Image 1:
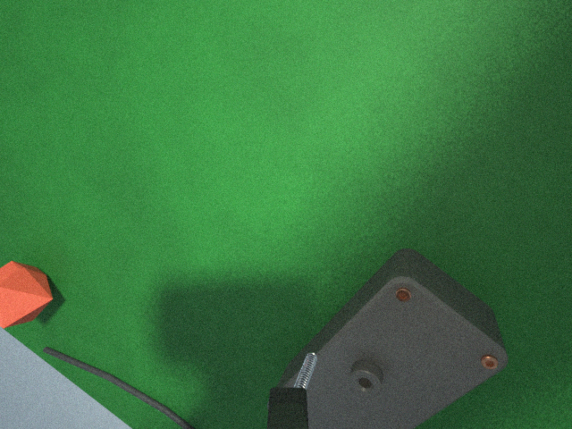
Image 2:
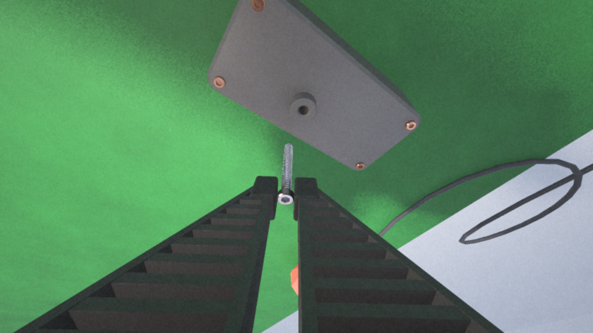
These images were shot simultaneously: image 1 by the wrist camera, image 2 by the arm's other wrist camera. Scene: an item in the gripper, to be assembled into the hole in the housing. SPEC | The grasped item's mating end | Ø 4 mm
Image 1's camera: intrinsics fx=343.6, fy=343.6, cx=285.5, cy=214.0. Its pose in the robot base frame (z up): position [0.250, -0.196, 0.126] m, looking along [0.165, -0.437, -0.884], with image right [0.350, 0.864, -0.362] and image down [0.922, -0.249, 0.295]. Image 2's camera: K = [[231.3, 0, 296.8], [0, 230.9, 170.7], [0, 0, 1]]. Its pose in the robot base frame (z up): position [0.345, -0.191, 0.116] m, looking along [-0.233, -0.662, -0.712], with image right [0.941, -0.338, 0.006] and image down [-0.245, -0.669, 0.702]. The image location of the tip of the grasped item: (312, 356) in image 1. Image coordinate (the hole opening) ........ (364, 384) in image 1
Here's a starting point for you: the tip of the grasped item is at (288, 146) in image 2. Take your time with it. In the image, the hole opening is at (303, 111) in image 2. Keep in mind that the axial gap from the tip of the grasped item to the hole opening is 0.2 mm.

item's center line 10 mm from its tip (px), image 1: (304, 377)
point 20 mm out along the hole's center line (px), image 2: (305, 140)
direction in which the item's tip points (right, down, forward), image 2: [0.01, -0.67, 0.74]
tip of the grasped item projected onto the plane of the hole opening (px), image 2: (288, 146)
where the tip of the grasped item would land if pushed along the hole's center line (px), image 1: (312, 356)
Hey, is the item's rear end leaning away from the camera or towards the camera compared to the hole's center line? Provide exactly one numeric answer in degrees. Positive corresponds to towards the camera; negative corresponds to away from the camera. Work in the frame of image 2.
2
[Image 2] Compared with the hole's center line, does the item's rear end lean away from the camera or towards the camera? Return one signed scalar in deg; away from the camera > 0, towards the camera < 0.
-2
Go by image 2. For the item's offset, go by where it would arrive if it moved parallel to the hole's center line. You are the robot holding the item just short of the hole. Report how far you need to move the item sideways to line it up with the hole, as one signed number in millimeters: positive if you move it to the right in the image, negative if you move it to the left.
+6.6 mm
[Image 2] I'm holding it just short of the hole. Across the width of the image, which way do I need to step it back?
To the right.
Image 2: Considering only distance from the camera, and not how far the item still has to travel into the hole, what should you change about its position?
Move it closer to the camera
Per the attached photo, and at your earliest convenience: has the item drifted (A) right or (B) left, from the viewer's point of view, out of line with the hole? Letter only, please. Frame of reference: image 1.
B
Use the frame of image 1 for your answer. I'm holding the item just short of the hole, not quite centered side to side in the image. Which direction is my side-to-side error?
Leftward.
